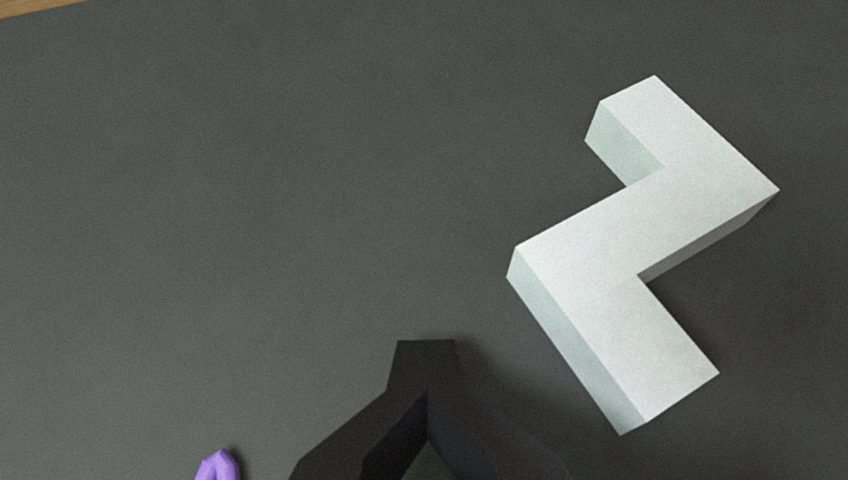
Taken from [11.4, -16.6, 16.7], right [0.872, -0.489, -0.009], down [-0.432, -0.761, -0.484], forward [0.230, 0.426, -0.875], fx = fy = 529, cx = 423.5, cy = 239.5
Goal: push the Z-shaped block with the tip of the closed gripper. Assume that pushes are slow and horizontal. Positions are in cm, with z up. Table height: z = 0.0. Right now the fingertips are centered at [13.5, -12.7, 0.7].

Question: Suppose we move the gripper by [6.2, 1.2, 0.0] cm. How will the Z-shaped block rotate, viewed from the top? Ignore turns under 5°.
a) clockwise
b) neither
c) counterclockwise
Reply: a
